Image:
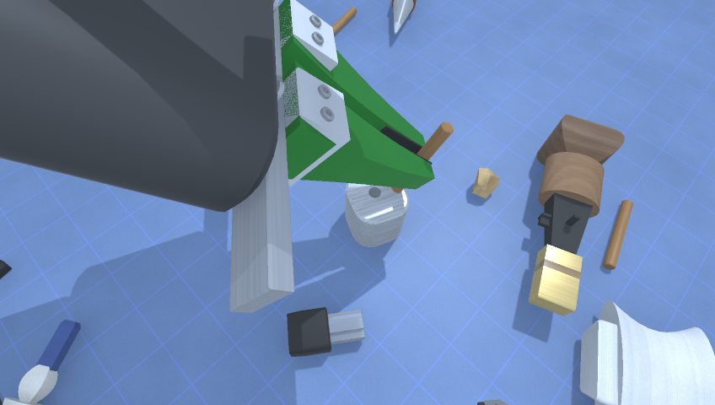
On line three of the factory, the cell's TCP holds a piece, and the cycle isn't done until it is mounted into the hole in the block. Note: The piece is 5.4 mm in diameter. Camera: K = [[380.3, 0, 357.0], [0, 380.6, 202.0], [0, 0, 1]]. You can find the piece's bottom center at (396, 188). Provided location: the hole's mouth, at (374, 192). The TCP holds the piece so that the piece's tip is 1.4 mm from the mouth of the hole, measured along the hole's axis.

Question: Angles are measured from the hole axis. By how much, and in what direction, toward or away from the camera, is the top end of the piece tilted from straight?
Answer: 7.2° away from the camera
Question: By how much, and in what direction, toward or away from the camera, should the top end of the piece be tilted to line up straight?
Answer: 7.2° toward the camera
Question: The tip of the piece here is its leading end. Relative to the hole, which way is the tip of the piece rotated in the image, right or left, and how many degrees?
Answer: Left, 18.6 degrees
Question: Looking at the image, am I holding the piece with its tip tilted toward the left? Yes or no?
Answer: Yes
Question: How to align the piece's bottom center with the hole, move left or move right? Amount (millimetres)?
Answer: 9.3 mm left
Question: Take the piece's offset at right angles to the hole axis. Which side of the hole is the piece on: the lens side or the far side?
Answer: the far side
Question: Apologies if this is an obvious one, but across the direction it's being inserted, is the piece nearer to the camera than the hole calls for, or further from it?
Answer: further
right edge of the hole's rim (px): (381, 193)
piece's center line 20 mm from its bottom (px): (417, 163)
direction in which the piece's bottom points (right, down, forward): [-0.37, 0.50, 0.78]
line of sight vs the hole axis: 31.2°
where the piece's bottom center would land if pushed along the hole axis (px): (395, 190)
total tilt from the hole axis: 19.9°
